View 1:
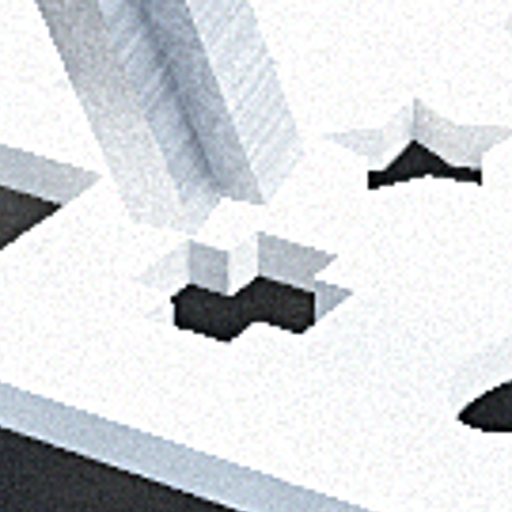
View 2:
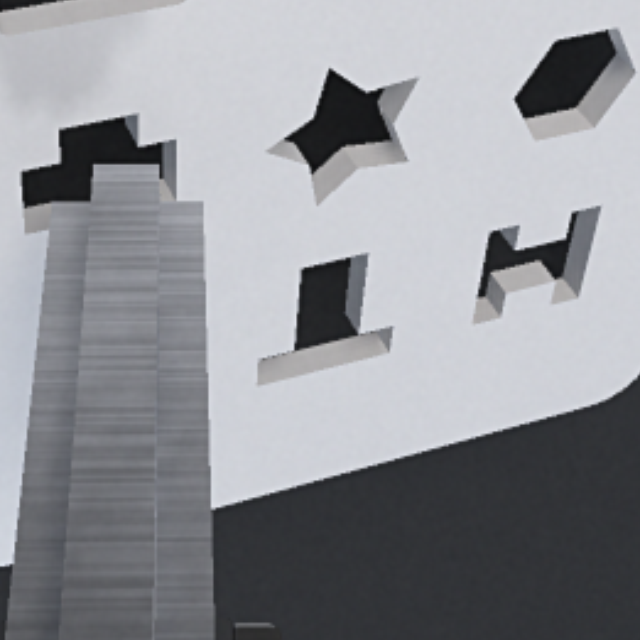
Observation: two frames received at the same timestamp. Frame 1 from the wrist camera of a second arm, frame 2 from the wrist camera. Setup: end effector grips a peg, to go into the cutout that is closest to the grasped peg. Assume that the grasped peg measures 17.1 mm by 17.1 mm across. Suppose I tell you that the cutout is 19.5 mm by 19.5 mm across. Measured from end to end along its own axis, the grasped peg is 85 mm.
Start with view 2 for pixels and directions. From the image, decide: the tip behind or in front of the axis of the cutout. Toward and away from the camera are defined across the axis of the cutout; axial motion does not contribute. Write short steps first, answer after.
View 2: tip at x=128, y=228, cutout at x=100, y=187
View 1: tip at x=210, y=164, cutout at x=242, y=285
Let g be the gap along the axis, d the offset away from view 2's camera, and s the offset to the right in view 2
s ≈ 0.7 mm
In view 2 it looks 5.6 mm out along the axis: 0.66 g + 0.75 d = 5.6
In view 1 it looks 11.0 mm out along the axis: 0.87 g - 0.13 d + 0.47 s = 11.0
Solving: g = 11.8 mm, d = -2.9 mm
Final answer: In front
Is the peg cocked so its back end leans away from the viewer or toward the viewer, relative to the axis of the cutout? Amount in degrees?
13° toward
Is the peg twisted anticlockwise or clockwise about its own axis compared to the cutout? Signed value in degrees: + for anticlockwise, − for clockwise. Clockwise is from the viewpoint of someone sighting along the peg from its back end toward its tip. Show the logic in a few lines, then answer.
Across its tip, its midline runs from x=54, y=228 to x=203, y=227
Matched to the cutout, that would run from x=54, y=228 to x=203, y=227
So it's rolled about 0°
Final answer: 0
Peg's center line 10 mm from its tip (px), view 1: x=176, y=80
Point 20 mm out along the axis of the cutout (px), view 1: x=236, y=87
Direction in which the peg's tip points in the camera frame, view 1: [0.27, 0.53, 0.80]
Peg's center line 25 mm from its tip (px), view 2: x=123, y=365
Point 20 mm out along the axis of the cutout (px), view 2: x=154, y=292
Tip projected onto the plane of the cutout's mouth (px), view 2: x=97, y=168
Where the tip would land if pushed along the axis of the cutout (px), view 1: x=215, y=278
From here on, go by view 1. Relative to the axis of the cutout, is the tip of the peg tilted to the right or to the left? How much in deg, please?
16° right
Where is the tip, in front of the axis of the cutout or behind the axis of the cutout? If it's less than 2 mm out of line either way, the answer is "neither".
neither
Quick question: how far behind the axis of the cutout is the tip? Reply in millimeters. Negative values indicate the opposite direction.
1.4
